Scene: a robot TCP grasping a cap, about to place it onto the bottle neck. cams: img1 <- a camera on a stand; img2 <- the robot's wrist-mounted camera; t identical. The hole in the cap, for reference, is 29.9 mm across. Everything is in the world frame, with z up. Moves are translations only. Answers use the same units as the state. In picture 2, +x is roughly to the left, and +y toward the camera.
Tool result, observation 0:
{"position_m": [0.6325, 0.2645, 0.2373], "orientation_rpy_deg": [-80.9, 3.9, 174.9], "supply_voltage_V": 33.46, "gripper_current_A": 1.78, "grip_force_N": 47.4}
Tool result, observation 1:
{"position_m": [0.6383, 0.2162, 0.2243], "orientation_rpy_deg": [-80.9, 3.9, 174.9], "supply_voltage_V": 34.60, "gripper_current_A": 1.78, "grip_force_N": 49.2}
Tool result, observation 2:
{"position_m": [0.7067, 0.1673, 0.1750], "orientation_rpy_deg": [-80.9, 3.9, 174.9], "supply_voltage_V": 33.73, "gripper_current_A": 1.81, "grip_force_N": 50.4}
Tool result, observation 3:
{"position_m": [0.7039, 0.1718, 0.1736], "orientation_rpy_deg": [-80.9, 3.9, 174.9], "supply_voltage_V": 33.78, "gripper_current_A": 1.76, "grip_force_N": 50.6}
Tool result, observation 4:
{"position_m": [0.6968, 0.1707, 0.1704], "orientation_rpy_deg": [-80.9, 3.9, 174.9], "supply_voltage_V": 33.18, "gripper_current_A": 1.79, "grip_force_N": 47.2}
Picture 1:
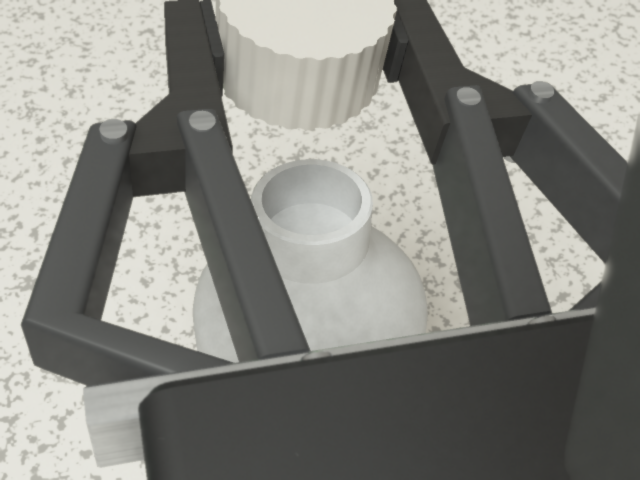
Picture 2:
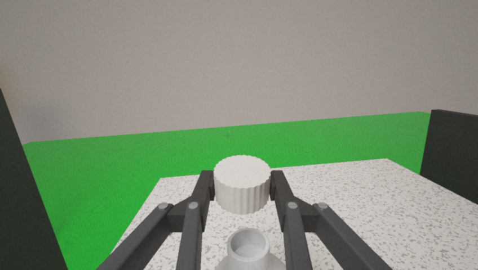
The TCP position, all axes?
[0.6968, 0.1707, 0.1704]

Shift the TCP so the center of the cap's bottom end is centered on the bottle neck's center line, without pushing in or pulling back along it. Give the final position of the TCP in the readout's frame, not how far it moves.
[0.6956, 0.1775, 0.1704]
